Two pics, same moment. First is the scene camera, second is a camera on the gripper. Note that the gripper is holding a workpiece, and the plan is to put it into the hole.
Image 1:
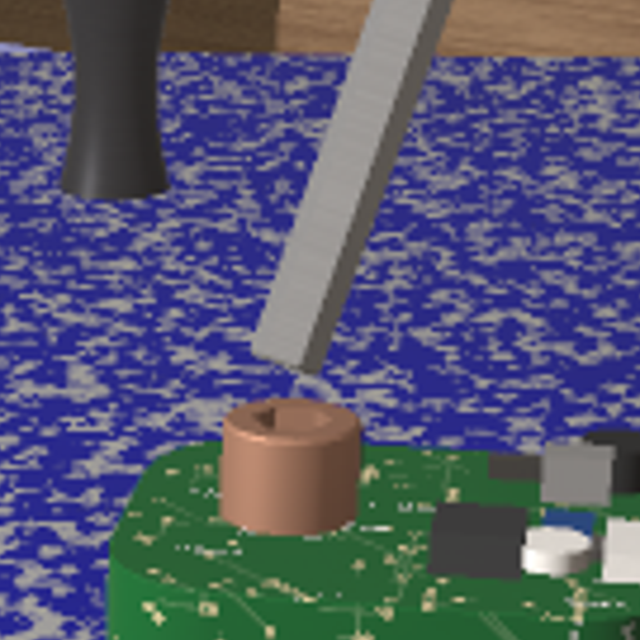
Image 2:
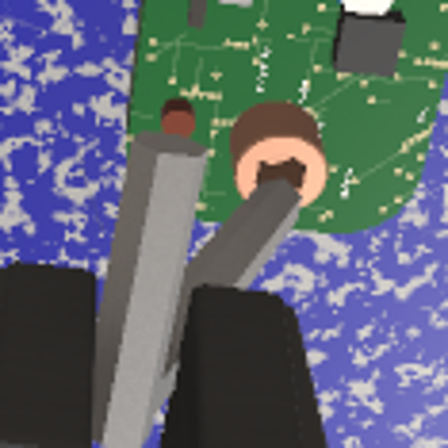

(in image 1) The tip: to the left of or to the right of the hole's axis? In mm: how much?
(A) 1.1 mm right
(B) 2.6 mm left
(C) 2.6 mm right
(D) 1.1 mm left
D
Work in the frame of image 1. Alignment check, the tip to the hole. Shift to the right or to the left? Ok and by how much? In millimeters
right, 1.1 mm
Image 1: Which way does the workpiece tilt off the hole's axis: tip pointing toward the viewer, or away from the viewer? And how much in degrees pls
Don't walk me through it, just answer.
toward, 19°
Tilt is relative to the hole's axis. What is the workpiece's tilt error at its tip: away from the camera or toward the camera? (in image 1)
The tip is off by 19° toward the camera.
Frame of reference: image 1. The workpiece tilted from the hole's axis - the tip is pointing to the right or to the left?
left
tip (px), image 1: (282, 366)
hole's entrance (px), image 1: (292, 418)
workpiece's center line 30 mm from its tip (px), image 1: (386, 76)
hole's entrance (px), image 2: (280, 174)
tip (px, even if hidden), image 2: (279, 201)
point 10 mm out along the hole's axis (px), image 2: (287, 213)
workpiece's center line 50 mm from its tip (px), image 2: (186, 314)
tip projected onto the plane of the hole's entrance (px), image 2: (275, 181)
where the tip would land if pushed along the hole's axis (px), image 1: (281, 416)
